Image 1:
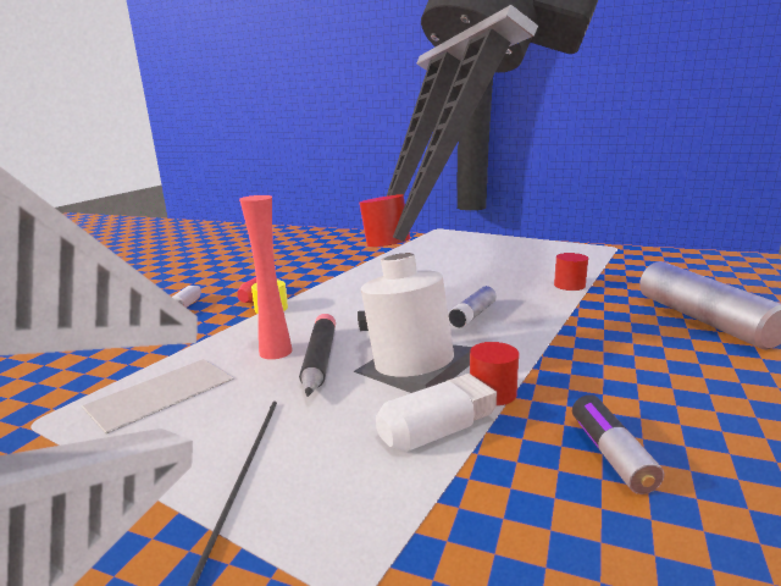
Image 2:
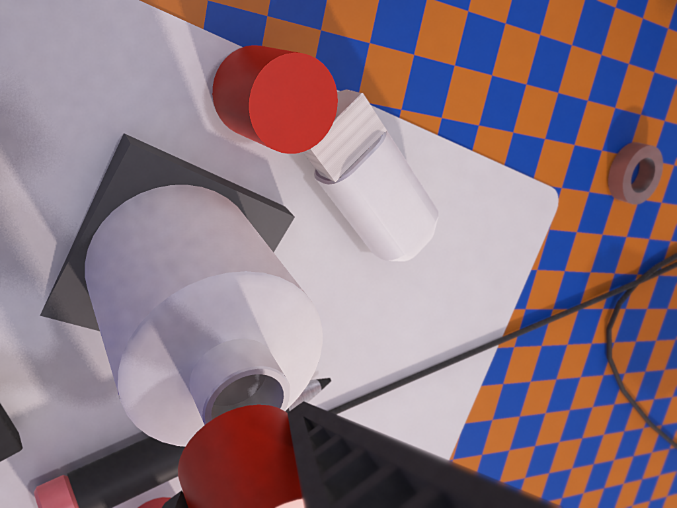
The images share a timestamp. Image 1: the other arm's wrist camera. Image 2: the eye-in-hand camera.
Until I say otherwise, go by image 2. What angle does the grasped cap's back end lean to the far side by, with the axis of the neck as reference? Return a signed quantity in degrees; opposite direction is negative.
0.0

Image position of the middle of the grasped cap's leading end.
(240, 454)

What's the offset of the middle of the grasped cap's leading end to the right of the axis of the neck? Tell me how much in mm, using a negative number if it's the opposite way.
-5.6

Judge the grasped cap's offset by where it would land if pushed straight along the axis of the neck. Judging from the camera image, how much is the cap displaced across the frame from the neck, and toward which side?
5.6 mm toward the left

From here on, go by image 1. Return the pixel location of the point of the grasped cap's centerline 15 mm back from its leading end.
(384, 215)

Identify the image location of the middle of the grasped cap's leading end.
(388, 242)

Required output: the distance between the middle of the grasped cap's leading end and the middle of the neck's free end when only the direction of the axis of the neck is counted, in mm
8.1

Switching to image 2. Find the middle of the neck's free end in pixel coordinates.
(248, 405)

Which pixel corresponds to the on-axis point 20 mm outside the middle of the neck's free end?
(285, 475)

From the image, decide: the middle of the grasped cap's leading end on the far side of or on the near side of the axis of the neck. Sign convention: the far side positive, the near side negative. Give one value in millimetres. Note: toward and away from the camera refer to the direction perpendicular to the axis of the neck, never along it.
2.6

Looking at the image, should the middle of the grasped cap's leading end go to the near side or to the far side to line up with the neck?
Near side

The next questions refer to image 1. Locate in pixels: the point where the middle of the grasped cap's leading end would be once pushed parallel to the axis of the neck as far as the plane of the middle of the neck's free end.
(391, 256)

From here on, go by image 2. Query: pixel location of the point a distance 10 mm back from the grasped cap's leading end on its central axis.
(257, 492)

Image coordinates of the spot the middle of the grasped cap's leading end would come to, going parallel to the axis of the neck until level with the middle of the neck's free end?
(227, 427)

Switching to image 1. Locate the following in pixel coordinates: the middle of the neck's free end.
(397, 256)
